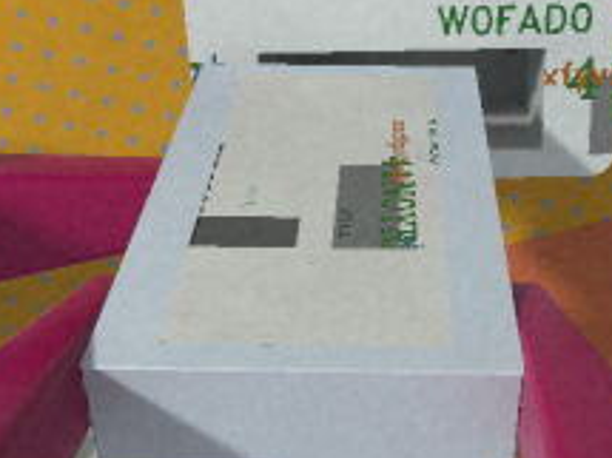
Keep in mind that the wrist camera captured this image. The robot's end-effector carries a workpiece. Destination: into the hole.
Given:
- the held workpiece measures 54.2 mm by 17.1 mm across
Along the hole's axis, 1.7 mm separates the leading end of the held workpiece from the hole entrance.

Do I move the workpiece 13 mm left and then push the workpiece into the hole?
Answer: Not yet. That move goes the wrong way. Tilt the workpiece's tail end 9° up in the image, pivoting on its tip. Twist it 2° counterclockwise, as seen from its tail end. Move the workpiece 13 mm right. Then slide it straight in.

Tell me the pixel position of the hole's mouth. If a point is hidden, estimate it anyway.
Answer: (402, 101)

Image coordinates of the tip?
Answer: (339, 104)

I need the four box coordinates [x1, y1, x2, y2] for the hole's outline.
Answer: [257, 47, 546, 153]

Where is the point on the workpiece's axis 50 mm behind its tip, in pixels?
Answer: (325, 228)

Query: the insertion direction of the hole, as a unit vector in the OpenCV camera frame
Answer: [0.02, -0.42, 0.91]

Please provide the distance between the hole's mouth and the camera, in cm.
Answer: 22.0 cm

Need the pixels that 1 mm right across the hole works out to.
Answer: 4.9

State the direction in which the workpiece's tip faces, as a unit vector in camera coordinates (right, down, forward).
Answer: [0.01, -0.56, 0.83]

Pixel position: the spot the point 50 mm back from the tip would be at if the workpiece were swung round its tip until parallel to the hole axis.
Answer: (321, 185)

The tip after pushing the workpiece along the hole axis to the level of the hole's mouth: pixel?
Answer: (340, 102)

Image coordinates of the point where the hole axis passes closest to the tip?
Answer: (401, 104)
